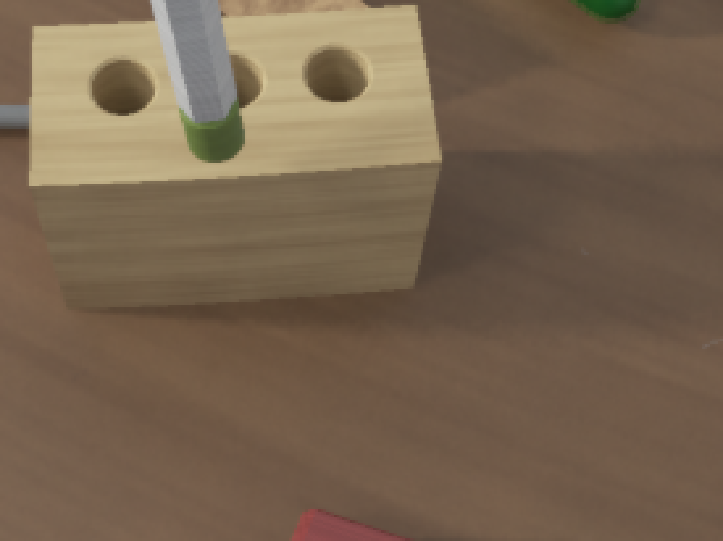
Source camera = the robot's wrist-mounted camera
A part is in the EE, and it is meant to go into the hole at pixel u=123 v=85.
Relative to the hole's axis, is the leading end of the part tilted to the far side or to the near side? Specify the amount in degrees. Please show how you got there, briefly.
Leading end at [217, 142]
30 mm back along its center line: [186, 10]
If it were straight, that would be at [210, 21]
The difference has a component of 14.1 px to the far side
At about 7.03 px/mm, that's 14.1 / 7.03 = 2.0 mm
Its tail end leans asin(2.0 / 30) = 4° that way, so its leading end points to the near side
Final answer: near side, 4°

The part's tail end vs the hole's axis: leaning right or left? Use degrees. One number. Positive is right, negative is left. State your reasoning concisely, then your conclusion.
Leading end at [217, 142]
30 mm back along its center line: [186, 10]
If it were straight, that would be at [210, 21]
The difference has a component of 22.1 px left
At about 8.48 px/mm, that's 22.1 / 8.48 = 2.6 mm
Its tail end leans asin(2.6 / 30) = 5° that way, so its leading end points right
Final answer: -5

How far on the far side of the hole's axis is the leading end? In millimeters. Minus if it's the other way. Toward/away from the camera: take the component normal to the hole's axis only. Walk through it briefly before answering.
Leading end at [217, 142], hole at [123, 85]
Gap along the axis ≈ 21.1 mm
Pushed straight in, it lands at [221, 210]
Its miss has a component of 133.8 px to the near side
Scale that way ≈ 5.77 px/mm
Offset = 133.8 / 5.77 = 23.2 mm
Final answer: -23.2
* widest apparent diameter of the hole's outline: 65 px
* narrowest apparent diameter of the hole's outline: 55 px
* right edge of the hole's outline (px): [155, 82]
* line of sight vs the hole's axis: 31°
